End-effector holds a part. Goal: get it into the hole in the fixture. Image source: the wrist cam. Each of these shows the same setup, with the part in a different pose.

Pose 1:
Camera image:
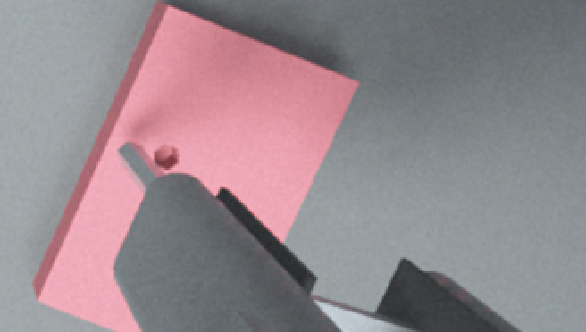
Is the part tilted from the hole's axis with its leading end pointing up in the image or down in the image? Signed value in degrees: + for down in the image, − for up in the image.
0
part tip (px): (129, 153)

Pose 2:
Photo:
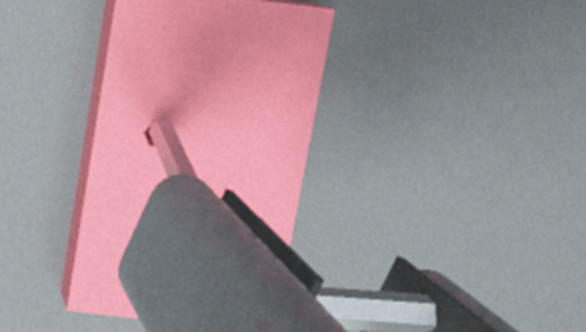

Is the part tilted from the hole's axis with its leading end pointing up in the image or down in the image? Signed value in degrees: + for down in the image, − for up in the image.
-5
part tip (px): (162, 131)

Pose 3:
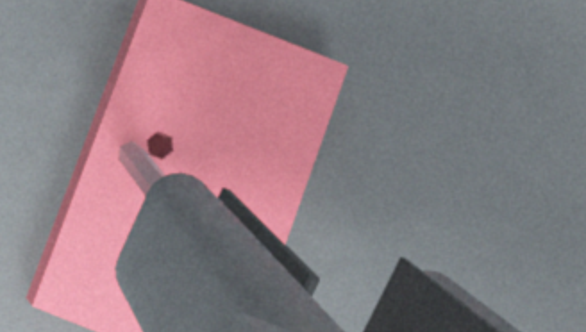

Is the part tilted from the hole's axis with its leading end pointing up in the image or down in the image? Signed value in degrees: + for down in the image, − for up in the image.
-14
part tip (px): (130, 153)

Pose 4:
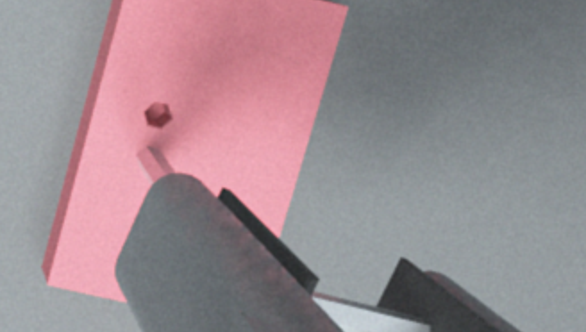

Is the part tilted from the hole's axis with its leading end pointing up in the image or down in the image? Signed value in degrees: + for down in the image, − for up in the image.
+1
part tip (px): (148, 157)

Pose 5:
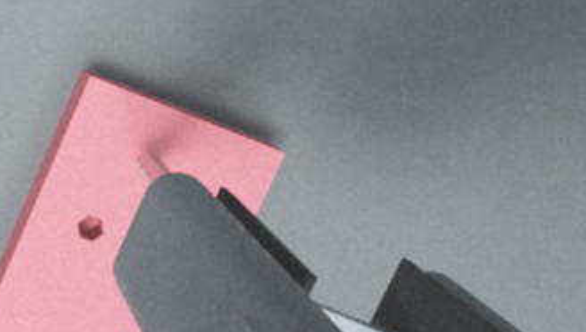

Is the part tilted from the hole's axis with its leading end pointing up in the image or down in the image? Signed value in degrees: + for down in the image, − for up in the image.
+1
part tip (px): (147, 163)

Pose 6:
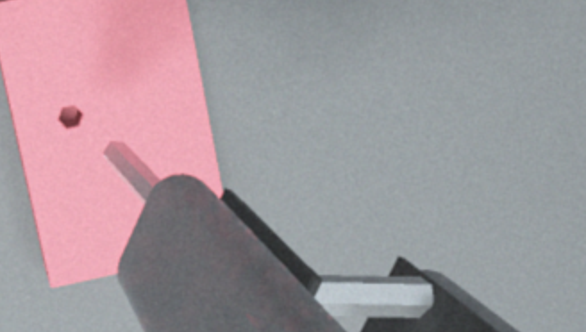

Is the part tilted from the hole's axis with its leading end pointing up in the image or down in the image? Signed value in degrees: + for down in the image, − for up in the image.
+1
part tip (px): (115, 152)
